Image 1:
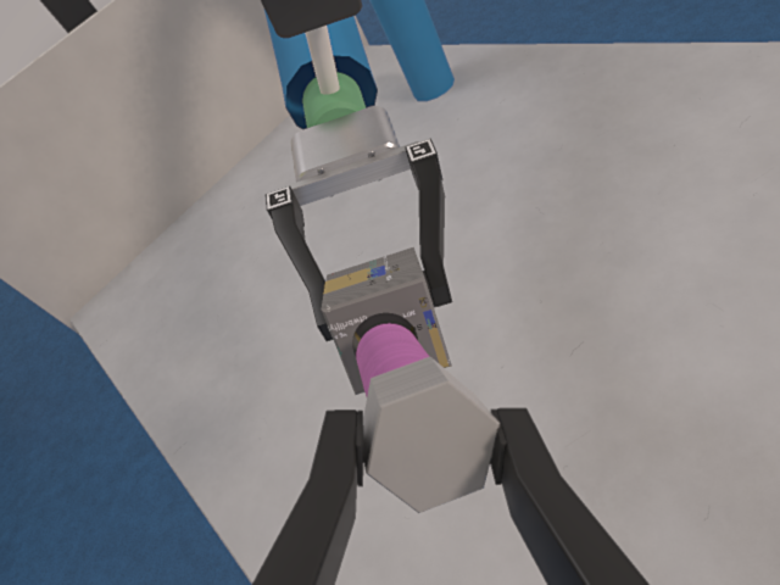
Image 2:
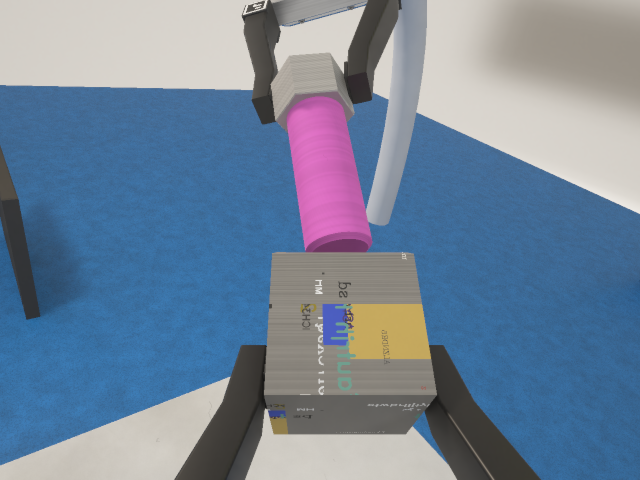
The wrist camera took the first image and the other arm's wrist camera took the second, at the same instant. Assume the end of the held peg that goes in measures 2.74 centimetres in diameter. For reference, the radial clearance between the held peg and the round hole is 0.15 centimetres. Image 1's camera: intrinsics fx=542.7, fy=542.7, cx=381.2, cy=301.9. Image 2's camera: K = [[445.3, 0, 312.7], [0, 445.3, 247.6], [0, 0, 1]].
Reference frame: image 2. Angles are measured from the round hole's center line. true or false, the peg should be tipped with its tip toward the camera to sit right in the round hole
true

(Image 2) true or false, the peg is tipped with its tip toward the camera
false

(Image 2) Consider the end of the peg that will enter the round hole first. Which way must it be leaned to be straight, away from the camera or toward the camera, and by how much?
Toward the camera, 10.5°

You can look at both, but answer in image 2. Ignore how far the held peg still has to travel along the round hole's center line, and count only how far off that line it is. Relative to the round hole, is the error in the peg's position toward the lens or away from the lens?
Toward the lens

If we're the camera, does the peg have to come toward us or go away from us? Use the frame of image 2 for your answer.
away from us

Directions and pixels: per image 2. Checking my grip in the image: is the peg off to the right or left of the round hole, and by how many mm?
Left, 1 mm

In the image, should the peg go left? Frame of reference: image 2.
No

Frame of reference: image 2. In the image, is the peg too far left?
Yes

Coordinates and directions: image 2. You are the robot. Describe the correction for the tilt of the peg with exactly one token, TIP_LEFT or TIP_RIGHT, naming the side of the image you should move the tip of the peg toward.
TIP_LEFT

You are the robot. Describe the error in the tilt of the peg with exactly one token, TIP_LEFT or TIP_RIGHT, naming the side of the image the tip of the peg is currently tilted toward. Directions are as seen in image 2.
TIP_RIGHT
